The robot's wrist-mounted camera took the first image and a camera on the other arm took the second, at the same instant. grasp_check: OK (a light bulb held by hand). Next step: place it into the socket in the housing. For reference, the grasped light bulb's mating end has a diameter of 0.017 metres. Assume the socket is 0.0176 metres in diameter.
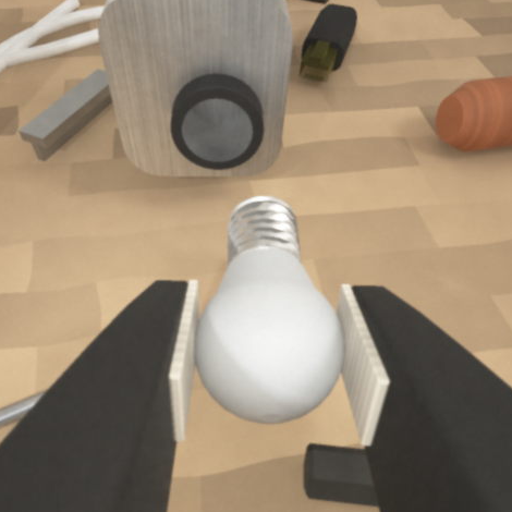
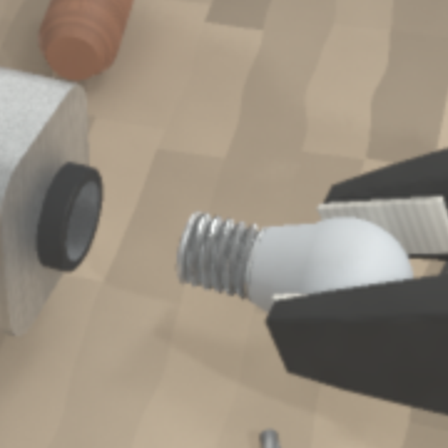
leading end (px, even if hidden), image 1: (262, 220)
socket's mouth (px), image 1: (217, 132)
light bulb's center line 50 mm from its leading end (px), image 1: (271, 418)
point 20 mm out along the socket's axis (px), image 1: (216, 185)
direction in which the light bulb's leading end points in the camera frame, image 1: [0.00, -0.81, 0.58]
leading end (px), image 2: (188, 246)
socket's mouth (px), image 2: (83, 220)
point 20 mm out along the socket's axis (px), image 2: (170, 243)
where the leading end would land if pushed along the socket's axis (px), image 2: (103, 224)
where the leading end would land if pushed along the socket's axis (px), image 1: (258, 167)

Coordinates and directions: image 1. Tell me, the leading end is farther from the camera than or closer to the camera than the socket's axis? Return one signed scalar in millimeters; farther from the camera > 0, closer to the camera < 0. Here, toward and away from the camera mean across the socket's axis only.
11.0

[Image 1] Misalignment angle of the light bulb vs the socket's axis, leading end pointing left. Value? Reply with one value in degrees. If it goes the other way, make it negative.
-1

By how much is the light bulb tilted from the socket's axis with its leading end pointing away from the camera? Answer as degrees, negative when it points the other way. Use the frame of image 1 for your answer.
1

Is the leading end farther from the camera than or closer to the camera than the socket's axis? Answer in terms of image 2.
farther

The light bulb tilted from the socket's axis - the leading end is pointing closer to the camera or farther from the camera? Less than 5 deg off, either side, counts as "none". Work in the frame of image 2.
none

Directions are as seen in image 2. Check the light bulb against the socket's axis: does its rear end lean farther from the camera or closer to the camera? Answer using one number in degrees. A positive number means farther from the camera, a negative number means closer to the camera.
-1
